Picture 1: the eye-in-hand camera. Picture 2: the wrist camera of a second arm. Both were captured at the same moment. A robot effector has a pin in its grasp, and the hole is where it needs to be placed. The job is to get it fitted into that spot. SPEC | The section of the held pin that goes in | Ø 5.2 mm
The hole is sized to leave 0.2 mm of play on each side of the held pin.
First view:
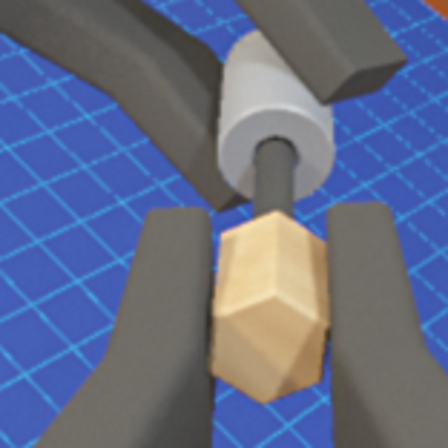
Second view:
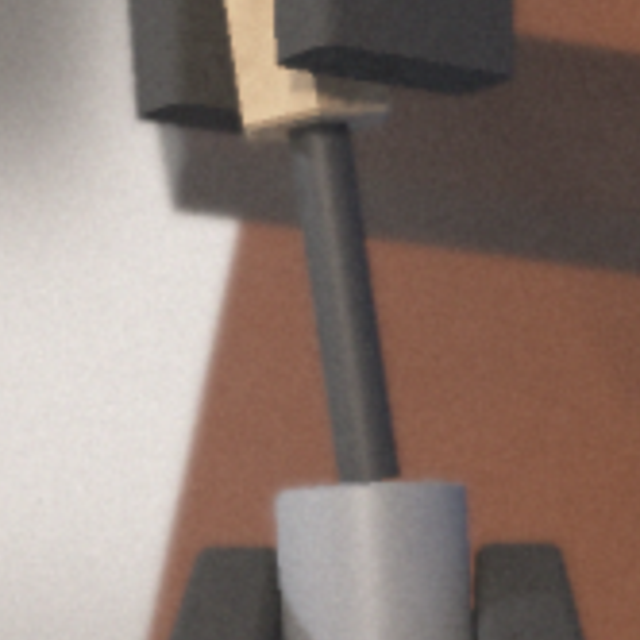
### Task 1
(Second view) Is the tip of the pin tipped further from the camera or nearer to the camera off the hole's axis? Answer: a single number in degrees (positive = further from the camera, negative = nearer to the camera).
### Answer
5
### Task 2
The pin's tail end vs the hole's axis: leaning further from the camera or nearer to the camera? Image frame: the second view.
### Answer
nearer
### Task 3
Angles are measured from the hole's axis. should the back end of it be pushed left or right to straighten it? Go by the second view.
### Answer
right
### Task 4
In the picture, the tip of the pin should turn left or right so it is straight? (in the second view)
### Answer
left
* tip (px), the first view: [275, 157]
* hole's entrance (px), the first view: [276, 156]
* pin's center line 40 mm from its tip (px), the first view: [269, 310]
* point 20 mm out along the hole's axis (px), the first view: [274, 242]
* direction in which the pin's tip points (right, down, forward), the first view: [-0.01, -0.31, 0.95]
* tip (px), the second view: [370, 481]
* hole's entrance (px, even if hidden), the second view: [371, 487]
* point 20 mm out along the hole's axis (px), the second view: [359, 248]
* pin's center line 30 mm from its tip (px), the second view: [317, 122]
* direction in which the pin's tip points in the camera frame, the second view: [0.15, 0.99, -0.05]
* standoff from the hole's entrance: 0 mm
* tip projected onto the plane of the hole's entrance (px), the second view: [370, 487]
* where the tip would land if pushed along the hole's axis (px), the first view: [275, 156]
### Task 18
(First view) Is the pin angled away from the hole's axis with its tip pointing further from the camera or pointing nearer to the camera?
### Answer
further
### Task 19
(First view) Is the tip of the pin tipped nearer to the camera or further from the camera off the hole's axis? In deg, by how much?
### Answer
further, 7 degrees
